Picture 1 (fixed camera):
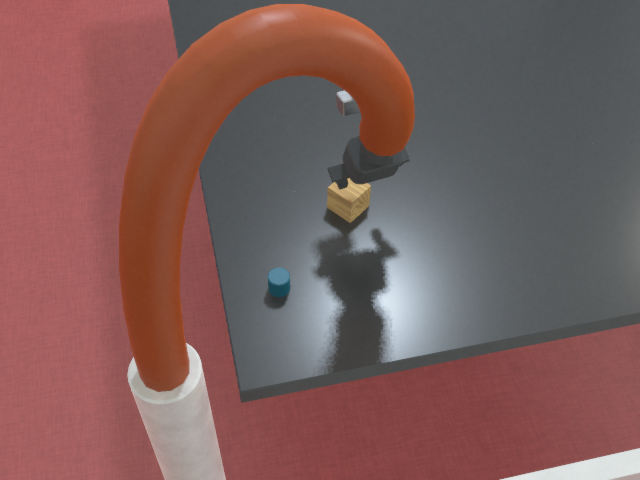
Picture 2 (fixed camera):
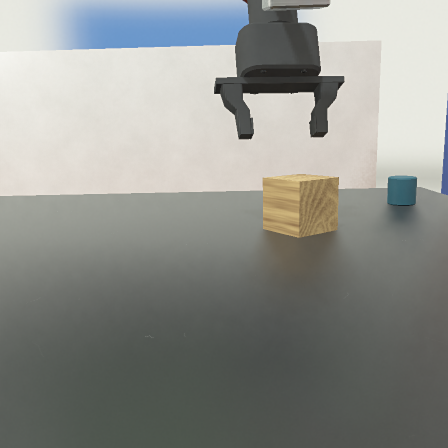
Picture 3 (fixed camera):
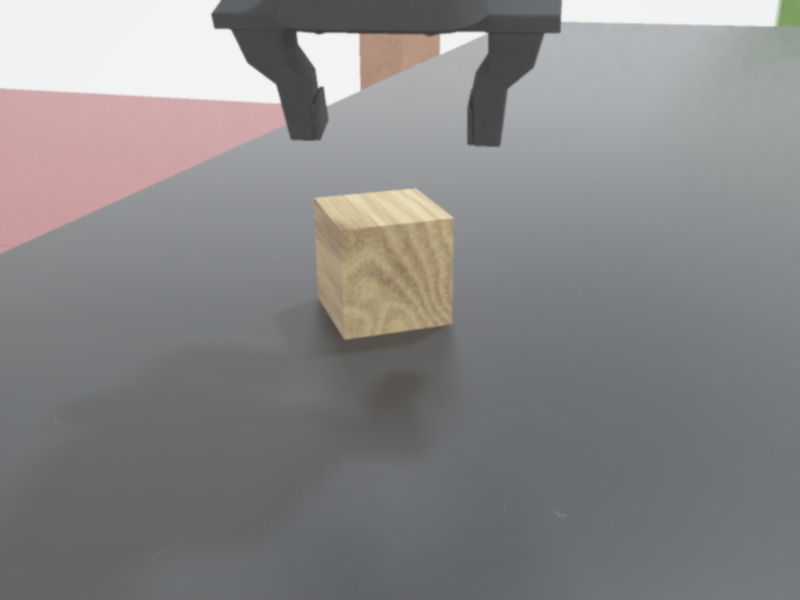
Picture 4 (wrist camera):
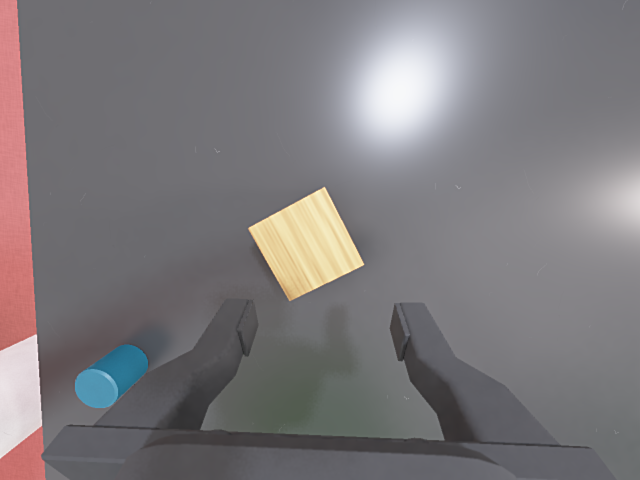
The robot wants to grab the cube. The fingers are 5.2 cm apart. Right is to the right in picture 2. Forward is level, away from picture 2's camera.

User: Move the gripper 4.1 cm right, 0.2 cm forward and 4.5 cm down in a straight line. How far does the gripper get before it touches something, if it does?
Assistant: About 4.5 cm
